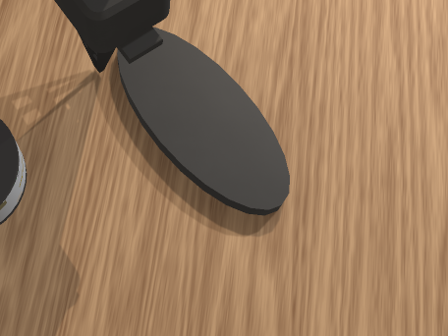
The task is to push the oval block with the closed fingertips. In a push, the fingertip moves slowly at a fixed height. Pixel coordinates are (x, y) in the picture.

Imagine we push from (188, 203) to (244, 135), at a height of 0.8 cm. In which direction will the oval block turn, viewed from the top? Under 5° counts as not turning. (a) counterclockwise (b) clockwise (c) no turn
a
